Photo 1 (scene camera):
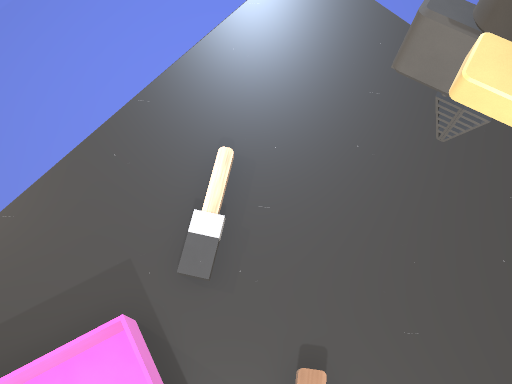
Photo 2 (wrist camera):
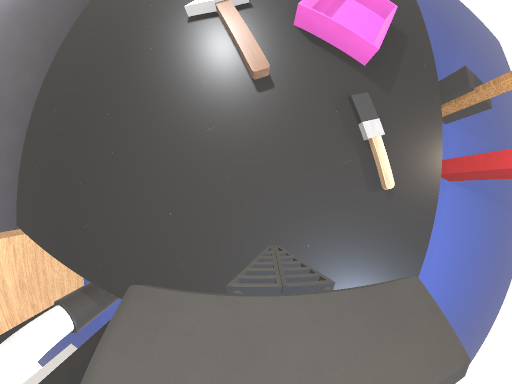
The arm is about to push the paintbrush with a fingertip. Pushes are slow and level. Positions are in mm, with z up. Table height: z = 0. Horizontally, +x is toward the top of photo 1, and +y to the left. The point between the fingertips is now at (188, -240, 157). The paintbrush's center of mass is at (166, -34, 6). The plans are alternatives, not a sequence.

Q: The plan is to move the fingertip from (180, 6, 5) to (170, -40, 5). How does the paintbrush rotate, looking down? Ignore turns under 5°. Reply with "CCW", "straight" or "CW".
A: CW

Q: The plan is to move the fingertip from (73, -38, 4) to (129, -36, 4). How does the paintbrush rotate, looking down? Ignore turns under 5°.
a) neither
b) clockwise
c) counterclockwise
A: a

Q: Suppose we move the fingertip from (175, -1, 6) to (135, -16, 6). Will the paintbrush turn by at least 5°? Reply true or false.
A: true

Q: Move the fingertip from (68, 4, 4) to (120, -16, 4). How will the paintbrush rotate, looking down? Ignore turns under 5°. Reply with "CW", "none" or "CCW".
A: none

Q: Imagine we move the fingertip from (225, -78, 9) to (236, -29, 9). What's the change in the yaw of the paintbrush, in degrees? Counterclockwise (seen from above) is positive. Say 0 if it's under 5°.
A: 20

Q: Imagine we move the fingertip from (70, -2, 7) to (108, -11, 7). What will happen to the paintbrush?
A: It slides along with almost no turn.

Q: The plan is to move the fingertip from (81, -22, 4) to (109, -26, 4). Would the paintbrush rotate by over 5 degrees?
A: No

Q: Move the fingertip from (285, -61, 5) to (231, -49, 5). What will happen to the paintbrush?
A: It slides along with almost no turn.

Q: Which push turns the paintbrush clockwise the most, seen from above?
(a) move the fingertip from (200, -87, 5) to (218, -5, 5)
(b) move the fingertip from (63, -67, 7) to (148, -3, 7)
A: (b)

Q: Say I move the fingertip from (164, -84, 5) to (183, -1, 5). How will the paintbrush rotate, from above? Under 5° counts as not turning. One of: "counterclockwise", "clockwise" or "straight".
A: counterclockwise

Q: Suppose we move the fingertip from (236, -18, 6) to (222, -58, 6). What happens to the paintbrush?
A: It slides, and turns clockwise by about 15° (seen from above).

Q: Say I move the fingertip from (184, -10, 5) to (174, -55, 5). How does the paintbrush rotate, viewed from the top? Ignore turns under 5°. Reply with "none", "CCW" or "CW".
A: CW
